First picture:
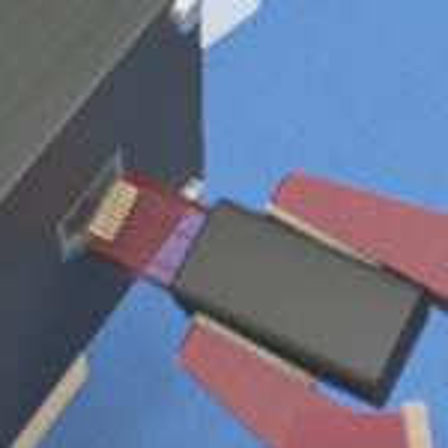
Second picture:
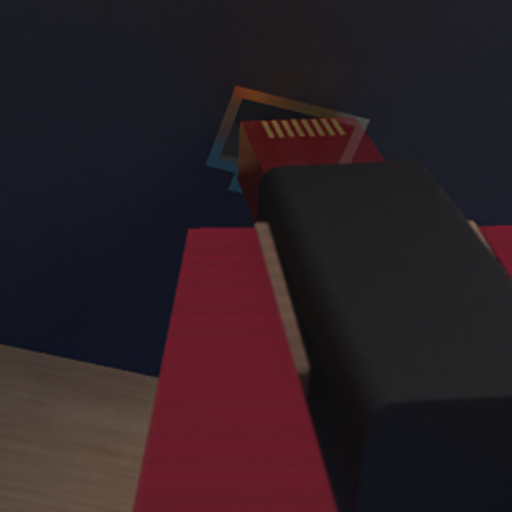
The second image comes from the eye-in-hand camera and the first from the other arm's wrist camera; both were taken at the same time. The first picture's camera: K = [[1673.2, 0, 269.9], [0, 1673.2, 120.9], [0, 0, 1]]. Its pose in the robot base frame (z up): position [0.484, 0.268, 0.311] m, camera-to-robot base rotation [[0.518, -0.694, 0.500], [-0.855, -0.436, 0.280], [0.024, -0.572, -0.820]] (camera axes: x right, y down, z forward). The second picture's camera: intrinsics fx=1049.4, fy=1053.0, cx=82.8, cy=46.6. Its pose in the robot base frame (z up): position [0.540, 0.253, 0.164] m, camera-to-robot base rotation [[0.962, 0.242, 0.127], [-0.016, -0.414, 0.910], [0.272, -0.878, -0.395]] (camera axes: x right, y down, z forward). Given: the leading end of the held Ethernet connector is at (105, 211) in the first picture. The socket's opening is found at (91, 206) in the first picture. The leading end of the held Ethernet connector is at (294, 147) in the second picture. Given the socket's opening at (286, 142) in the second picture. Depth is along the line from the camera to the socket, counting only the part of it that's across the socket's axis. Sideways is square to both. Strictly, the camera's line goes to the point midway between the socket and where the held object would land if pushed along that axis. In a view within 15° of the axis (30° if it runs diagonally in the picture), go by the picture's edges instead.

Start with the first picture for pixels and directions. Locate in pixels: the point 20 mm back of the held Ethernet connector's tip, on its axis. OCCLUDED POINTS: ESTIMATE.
(234, 271)
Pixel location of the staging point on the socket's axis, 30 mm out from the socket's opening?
(280, 310)
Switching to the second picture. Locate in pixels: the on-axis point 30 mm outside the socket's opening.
(361, 334)
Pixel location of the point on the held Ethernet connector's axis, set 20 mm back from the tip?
(355, 258)
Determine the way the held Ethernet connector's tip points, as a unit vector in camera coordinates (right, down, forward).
[-0.07, -0.38, 0.92]
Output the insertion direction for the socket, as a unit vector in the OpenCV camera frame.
[-0.02, -0.41, 0.91]
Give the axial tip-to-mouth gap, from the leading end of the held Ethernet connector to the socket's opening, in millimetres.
2.4
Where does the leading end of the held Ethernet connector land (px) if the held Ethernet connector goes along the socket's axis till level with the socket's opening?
(290, 135)
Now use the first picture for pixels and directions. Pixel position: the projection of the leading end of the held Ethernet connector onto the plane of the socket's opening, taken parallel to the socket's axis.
(91, 203)
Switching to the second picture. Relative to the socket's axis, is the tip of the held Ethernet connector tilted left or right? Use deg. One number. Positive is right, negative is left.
-4
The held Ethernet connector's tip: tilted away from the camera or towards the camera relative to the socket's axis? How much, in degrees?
1 deg away
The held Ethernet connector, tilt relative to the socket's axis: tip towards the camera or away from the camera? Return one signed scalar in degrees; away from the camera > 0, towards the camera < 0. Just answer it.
1
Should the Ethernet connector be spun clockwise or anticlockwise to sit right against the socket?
clockwise
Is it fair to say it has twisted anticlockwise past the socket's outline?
Yes
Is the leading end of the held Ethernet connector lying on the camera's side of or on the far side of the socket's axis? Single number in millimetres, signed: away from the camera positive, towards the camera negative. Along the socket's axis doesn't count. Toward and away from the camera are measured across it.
-0.6
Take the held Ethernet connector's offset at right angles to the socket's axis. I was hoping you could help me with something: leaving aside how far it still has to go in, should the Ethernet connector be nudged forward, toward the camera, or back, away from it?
back
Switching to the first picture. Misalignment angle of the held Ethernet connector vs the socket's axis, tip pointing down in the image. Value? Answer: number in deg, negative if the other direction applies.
3
